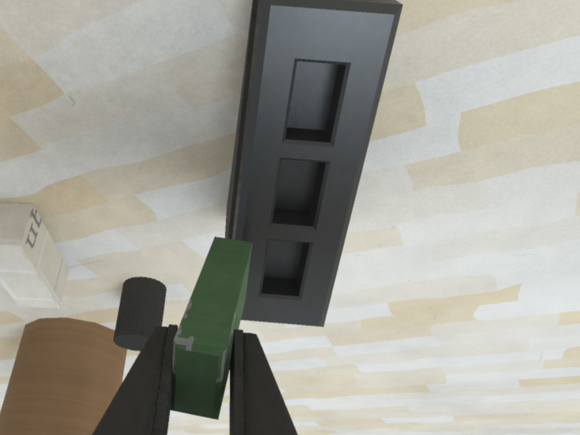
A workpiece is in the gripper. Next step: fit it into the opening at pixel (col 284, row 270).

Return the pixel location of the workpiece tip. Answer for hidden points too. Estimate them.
(230, 266)

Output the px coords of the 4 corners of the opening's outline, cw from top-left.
(269, 241), (310, 244), (299, 298), (261, 295)

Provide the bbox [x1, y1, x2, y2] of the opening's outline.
[261, 241, 310, 298]

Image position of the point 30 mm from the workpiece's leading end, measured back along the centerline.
(204, 355)

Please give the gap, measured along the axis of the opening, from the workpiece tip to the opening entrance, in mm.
4 mm

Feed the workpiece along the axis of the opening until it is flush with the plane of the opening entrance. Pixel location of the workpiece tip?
(231, 255)

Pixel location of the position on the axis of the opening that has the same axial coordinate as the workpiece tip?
(286, 282)

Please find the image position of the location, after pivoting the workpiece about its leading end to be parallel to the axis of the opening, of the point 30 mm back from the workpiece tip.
(229, 372)

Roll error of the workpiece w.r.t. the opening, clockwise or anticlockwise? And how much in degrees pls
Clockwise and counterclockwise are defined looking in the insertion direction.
Anticlockwise, 1°

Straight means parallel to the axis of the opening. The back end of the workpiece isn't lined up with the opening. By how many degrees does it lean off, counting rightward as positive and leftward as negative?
-7°

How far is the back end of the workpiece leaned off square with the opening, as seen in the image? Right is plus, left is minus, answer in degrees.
-7°

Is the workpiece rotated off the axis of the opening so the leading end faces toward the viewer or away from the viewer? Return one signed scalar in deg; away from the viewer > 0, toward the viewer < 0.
7

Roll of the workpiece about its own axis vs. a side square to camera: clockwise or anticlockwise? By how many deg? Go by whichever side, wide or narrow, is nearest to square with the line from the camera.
Anticlockwise, 9°

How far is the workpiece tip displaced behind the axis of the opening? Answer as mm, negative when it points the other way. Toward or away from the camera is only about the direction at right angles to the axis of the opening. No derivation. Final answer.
-5
